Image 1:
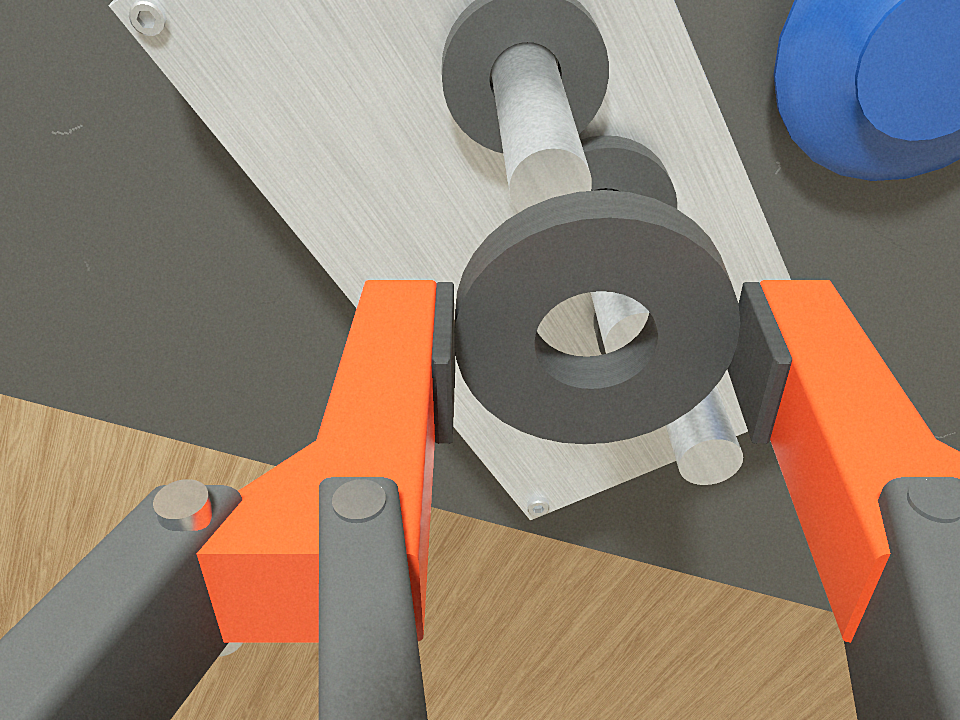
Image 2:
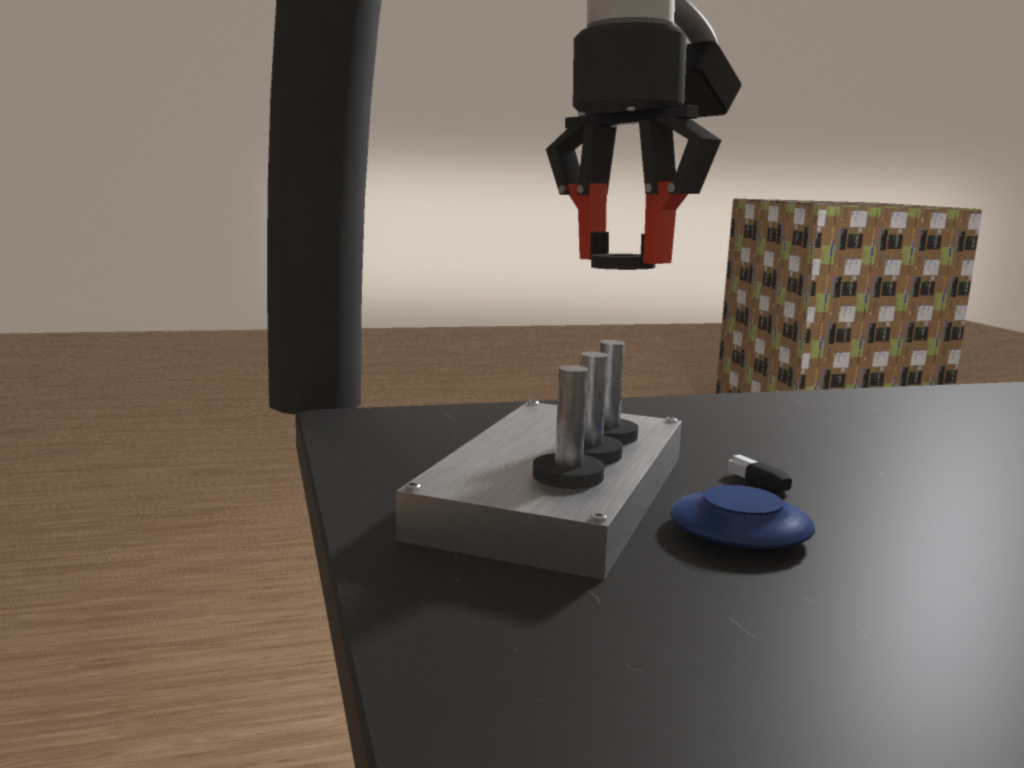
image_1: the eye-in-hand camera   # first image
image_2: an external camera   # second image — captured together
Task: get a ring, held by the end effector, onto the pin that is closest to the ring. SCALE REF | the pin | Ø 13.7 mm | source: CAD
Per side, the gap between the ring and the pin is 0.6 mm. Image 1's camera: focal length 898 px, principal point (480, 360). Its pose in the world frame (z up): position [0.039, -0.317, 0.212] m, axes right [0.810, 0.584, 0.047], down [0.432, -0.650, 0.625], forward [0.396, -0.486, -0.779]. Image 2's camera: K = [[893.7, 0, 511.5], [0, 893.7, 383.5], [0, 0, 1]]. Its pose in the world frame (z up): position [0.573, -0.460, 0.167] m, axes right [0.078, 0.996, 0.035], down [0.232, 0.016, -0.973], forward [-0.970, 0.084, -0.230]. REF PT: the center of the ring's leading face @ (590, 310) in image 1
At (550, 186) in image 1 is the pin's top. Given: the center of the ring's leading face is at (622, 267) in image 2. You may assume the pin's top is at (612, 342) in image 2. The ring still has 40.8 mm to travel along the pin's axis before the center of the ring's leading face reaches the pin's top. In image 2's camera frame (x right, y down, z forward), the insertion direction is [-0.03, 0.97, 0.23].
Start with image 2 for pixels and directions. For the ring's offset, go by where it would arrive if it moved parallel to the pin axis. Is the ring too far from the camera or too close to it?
Too far from the camera, by 2.6 mm.
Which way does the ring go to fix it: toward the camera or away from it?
Toward the camera, 2.6 mm.
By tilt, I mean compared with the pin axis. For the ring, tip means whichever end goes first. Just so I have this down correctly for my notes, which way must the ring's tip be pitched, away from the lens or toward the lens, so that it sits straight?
Away
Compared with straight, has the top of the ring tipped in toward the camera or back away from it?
It has tipped 2 degrees back away from the camera.
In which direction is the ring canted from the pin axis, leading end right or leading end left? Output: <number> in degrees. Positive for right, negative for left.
+2
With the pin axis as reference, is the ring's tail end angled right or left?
Left
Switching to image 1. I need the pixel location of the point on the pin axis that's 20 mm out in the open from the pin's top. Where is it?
(565, 250)
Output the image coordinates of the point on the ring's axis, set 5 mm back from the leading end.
(594, 334)
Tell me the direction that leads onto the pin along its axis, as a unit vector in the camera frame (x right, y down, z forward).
[-0.05, -0.62, 0.78]
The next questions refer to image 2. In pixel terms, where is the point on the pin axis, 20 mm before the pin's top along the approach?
(614, 306)
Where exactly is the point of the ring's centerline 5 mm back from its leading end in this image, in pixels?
(623, 258)
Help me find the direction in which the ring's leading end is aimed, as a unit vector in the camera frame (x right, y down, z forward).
[0.00, 0.98, 0.20]
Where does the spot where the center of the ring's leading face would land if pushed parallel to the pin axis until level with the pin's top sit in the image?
(618, 341)
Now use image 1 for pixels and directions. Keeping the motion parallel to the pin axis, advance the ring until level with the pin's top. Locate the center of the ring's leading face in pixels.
(554, 164)
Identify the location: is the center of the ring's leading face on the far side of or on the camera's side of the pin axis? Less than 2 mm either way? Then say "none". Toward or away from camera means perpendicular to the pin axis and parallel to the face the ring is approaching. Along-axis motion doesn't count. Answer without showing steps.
Camera's side
